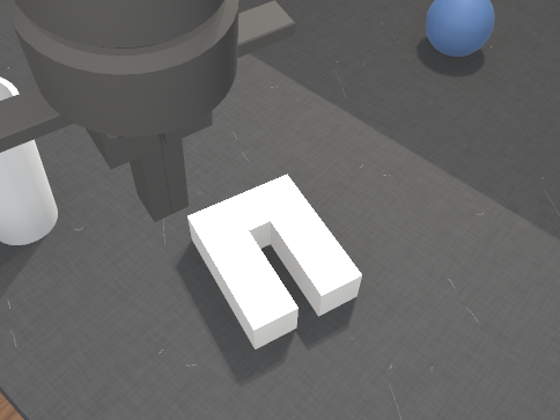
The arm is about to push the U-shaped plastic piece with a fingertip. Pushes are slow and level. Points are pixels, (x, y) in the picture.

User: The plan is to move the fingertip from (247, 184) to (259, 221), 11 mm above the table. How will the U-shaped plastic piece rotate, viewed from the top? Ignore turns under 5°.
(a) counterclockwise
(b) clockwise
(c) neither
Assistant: c

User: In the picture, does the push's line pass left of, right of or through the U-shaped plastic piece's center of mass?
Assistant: Through it

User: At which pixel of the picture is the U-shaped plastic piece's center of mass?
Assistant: (270, 253)

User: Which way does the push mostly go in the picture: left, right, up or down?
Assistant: down
